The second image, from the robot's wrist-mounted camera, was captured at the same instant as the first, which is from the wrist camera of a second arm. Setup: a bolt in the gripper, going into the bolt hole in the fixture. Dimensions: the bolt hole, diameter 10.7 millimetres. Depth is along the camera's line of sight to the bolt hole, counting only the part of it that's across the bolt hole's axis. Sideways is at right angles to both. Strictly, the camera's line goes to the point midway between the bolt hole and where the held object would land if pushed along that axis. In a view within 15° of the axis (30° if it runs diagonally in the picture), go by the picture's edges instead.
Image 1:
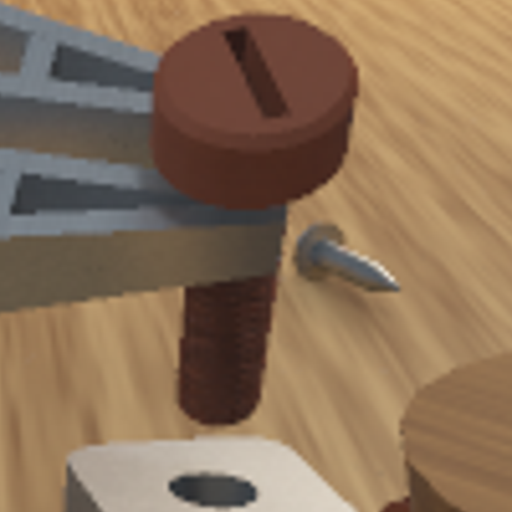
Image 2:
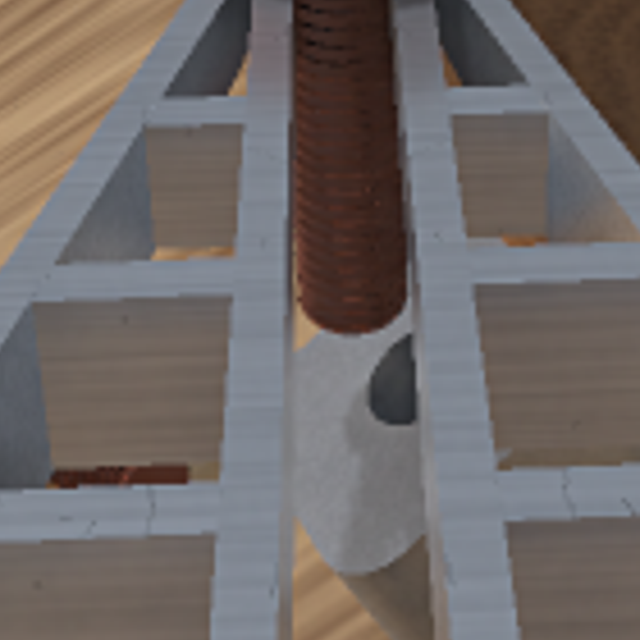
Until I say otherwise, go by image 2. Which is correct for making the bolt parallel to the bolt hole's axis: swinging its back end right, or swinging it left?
Left
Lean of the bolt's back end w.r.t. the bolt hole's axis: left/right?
Right
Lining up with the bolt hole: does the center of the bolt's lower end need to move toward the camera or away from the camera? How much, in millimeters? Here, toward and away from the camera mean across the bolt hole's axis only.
Away, 0.8 mm
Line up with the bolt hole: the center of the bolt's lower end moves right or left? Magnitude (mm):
Right, 0.4 mm
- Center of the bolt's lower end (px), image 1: [217, 396]
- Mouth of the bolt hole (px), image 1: [213, 489]
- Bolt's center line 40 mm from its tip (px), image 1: [250, 121]
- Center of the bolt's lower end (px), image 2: [353, 297]
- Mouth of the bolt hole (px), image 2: [417, 374]
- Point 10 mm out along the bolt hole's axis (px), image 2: [362, 302]
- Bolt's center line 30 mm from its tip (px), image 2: [343, 10]
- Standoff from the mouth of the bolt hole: 11.6 mm
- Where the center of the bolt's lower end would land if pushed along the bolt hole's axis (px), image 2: [417, 382]
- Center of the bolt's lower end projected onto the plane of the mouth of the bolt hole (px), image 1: [205, 488]
